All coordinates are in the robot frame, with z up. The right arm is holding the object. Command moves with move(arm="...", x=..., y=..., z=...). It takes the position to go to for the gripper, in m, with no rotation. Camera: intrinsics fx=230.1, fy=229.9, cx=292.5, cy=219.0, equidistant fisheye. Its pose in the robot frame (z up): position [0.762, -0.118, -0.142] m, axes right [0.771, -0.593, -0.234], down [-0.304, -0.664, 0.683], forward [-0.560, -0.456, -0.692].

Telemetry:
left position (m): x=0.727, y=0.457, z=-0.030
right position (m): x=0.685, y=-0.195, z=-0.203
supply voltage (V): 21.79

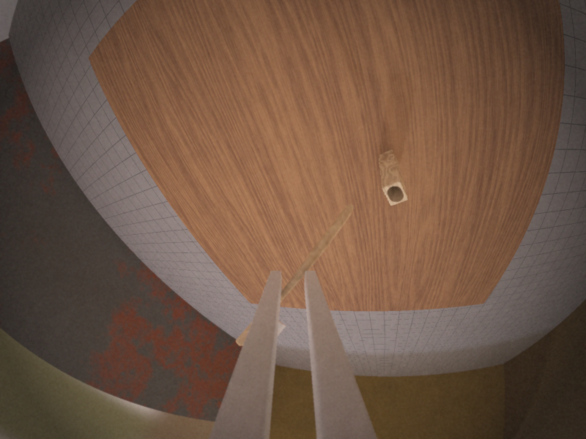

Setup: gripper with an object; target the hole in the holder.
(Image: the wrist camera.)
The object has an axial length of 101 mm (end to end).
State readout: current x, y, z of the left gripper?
x=0.727, y=0.457, z=-0.030

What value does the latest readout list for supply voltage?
21.79 V

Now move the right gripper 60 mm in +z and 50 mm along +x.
move(arm="right", x=0.735, y=-0.195, z=-0.143)

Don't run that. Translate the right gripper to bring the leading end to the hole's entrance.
move(arm="right", x=0.712, y=-0.201, z=-0.207)
